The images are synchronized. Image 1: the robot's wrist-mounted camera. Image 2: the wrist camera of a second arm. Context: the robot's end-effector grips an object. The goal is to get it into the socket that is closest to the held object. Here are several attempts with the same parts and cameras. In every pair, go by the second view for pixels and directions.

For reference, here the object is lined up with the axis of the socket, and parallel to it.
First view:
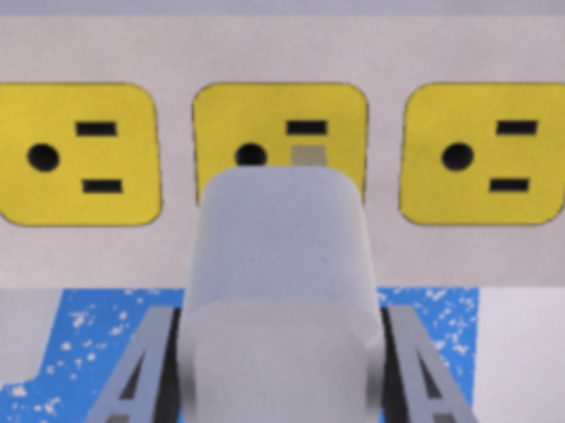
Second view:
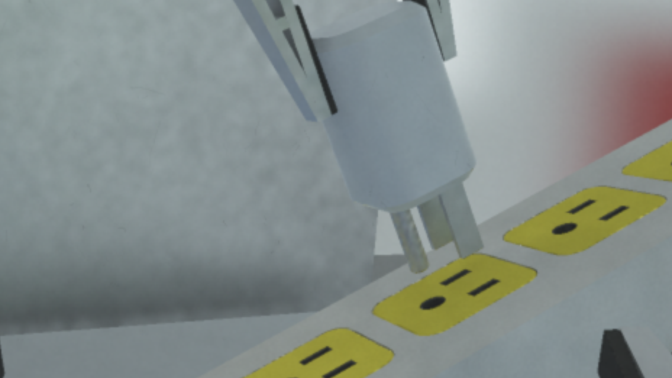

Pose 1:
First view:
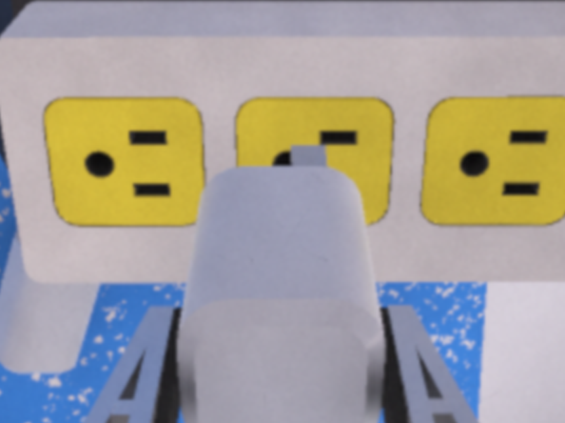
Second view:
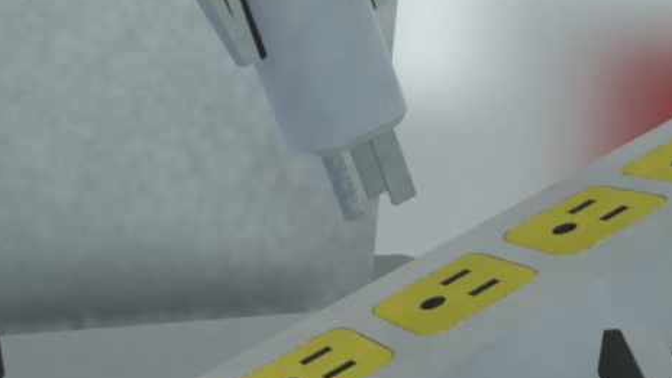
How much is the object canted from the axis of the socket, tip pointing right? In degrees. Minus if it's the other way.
0

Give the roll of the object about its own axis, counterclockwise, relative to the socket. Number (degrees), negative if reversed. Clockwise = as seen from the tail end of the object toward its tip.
0

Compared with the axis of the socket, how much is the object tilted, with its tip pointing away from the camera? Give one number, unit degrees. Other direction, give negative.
0
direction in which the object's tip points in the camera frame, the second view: [0.34, 0.90, 0.26]

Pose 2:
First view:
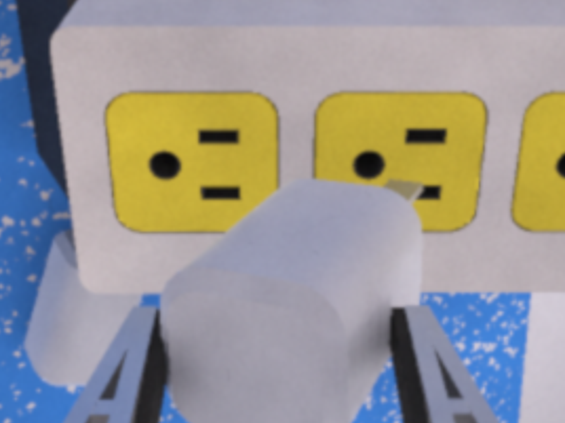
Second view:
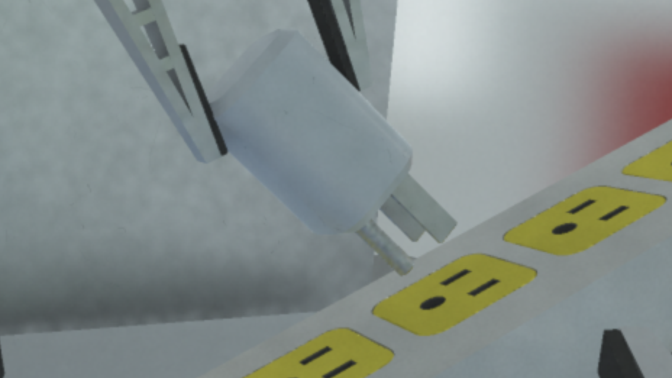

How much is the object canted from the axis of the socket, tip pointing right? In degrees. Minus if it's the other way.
24

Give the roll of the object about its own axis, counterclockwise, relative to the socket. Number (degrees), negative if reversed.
3

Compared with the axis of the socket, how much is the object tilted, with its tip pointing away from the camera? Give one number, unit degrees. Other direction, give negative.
3
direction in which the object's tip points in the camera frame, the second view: [0.69, 0.67, 0.26]
